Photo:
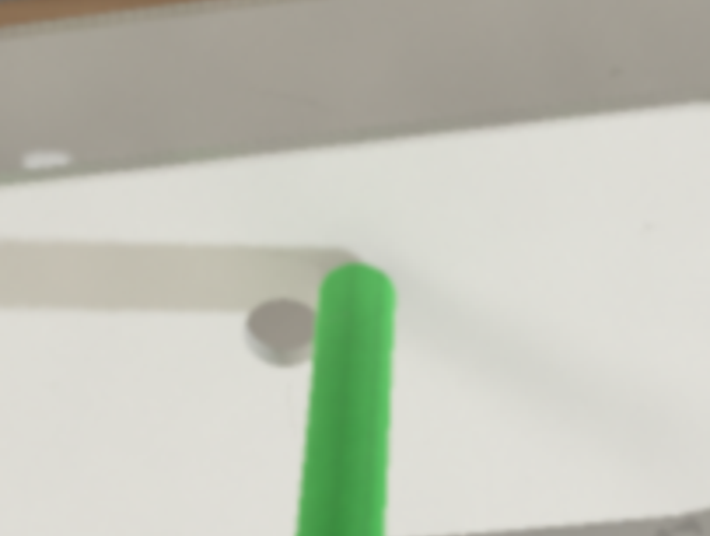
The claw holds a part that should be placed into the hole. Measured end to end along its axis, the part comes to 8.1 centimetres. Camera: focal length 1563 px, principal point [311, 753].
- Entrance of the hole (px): [284, 333]
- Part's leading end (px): [357, 296]
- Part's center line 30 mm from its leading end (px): [342, 499]
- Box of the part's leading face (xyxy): [318, 262, 396, 329]
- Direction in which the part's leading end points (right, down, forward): [0.06, -0.77, 0.63]
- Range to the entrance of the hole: 16.8 cm
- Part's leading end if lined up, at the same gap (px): [283, 348]
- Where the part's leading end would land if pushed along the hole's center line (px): [357, 281]
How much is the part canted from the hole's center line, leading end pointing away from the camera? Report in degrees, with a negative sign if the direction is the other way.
0
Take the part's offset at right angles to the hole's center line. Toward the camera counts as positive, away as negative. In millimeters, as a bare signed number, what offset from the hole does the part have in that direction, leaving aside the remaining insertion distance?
6
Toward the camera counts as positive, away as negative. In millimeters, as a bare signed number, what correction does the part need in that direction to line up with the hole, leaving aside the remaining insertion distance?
-6
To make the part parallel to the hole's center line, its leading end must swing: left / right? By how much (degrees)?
Left, 2 degrees
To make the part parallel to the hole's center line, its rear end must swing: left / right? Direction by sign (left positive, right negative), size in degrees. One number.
-2
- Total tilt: 2 degrees
